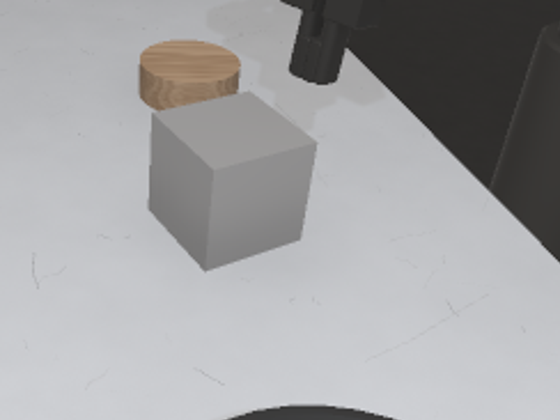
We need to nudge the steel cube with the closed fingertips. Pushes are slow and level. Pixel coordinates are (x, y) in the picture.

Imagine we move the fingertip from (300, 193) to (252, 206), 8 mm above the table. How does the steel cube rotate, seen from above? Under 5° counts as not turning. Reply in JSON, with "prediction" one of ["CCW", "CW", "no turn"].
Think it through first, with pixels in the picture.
In the picture, it goes mostly left.
The center of mass is at (228, 177). Projected to the push's height, it's at (224, 211).
The push's line passes through the center of mass.
Pushing left, through the center of mass, slides it with almost no turn.
Answer: {"prediction": "no turn"}
